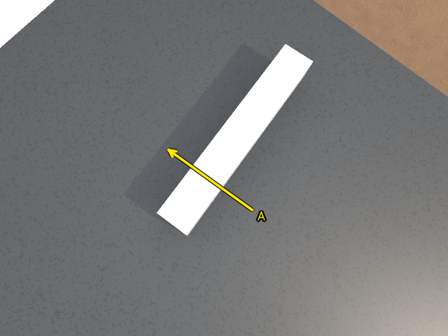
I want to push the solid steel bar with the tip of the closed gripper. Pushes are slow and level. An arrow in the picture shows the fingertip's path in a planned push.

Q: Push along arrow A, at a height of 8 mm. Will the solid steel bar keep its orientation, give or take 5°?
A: No.
